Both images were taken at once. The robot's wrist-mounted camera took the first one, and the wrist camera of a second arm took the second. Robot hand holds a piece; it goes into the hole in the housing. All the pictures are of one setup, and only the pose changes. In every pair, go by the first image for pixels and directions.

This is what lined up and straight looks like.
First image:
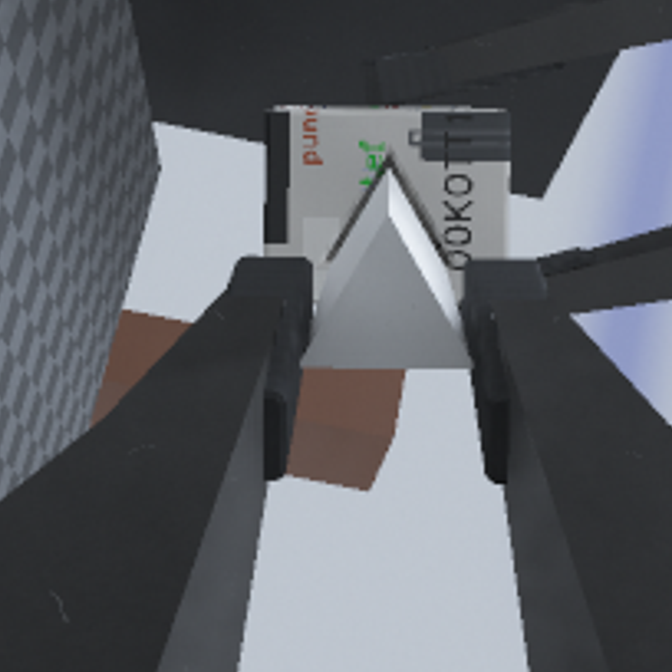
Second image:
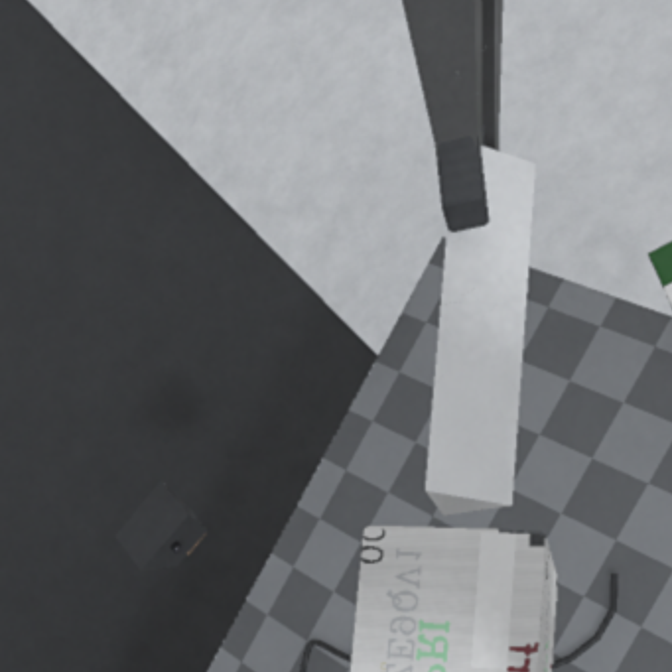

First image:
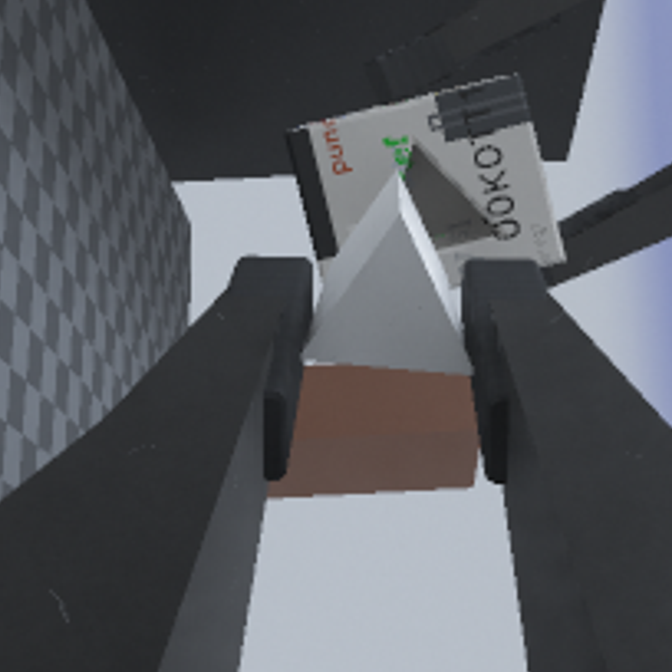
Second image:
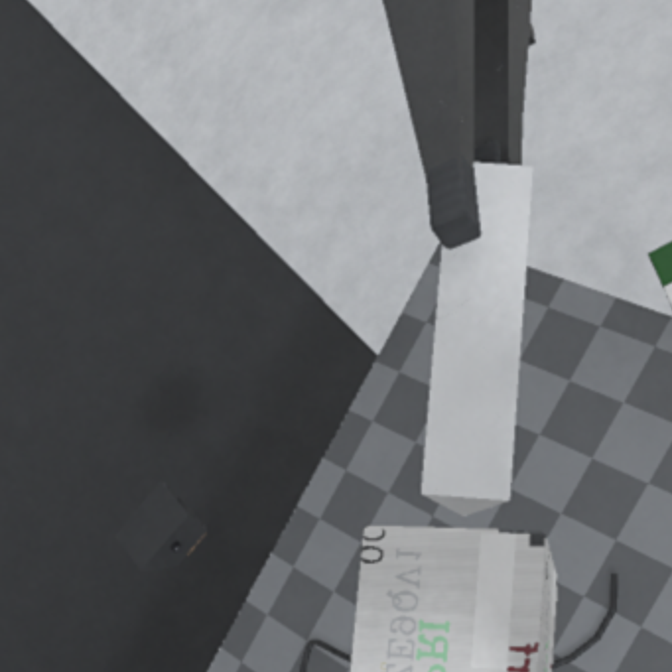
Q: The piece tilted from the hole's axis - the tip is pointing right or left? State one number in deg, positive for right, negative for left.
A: 0
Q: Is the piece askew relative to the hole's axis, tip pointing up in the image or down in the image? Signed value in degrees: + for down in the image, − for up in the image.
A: 0
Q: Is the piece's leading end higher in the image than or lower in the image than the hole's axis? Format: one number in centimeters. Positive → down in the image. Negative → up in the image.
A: +0.22
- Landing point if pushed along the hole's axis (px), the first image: (391, 226)
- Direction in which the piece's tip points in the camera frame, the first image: [0.01, -0.02, 1.00]
